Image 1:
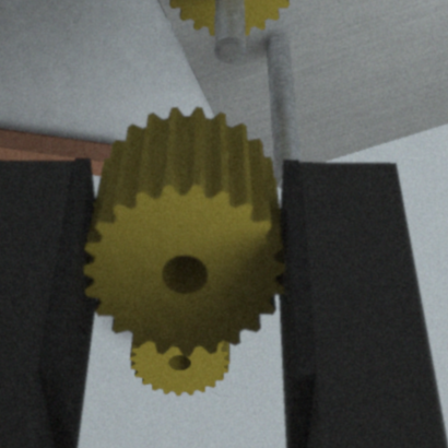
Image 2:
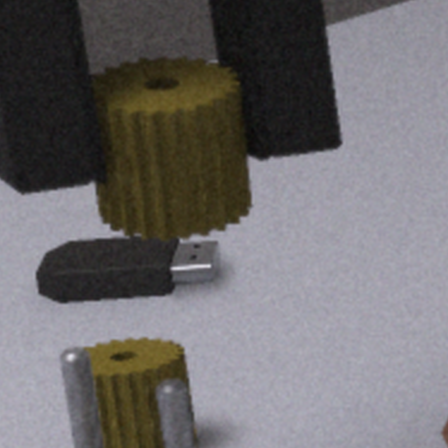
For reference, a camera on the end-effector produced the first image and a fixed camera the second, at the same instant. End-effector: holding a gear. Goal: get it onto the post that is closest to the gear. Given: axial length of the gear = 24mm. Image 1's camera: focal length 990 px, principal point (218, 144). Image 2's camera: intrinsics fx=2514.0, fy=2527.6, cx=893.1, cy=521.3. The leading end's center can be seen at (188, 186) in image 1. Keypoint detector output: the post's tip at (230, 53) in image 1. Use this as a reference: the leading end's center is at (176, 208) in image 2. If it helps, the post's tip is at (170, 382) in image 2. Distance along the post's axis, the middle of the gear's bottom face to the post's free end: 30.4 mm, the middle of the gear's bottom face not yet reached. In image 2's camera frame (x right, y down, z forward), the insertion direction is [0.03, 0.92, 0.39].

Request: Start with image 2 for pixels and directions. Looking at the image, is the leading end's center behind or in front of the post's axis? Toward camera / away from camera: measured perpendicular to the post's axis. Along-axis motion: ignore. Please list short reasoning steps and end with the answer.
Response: Image 2: leading end at (176, 208), post at (170, 382)
Image 1: leading end at (188, 186), post at (230, 53)
Let g be the gap along the axis, d the offset away from image 2's camera, and s the offset to the right in image 2
s ≈ 5.3 mm
In image 2 it looks 31.0 mm out along the axis: 0.95 g + 0.32 d = 31.0
In image 1 it looks 20.3 mm out along the axis: 0.51 g + 0.84 d - 0.18 s = 20.3
Solving: g = 30.3 mm, d = 6.9 mm
Final answer: behind

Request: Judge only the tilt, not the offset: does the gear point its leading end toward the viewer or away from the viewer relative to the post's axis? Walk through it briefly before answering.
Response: If it were straight, the gear would be seen about 75° from end-on
It's seen about 66° from end-on
Its tail end leans 75 - 66 = 9° toward the viewer, so its leading end points away from the viewer
Final answer: away

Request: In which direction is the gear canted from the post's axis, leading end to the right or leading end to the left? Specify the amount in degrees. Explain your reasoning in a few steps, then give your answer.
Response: Leading end at (176, 208)
20 mm back along its center line: (164, 105)
If it were straight, that would be at (160, 99)
The difference has a component of 2.6 px to the right
At about 5.81 px/mm, that's 2.6 / 5.81 = 0.4 mm
Its tail end leans asin(0.4 / 20) = 1° that way, so its leading end points to the left
Final answer: 1° left

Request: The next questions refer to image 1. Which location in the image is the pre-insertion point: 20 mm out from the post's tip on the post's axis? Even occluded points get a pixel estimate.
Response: (230, 118)

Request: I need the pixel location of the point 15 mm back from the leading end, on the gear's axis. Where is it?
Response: (186, 238)

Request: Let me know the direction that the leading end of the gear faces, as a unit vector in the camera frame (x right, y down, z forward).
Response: [-0.01, -0.45, 0.90]

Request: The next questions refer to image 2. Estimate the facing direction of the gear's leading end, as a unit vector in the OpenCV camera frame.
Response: [-0.04, 0.85, 0.52]

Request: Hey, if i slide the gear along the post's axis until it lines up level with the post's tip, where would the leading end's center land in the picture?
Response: (198, 367)

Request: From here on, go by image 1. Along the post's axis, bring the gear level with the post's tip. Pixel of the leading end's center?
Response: (193, 79)
